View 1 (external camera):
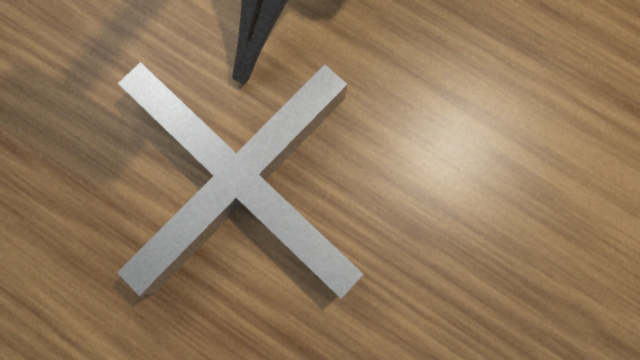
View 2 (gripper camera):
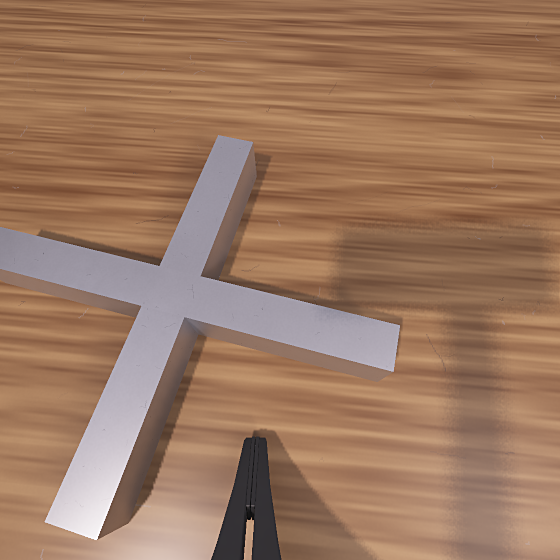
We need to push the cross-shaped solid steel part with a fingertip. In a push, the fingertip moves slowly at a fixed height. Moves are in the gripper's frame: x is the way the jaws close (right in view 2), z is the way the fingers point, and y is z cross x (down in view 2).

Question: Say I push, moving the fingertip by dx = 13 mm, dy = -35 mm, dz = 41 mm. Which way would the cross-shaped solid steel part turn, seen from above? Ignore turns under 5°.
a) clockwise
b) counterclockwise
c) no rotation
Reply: b
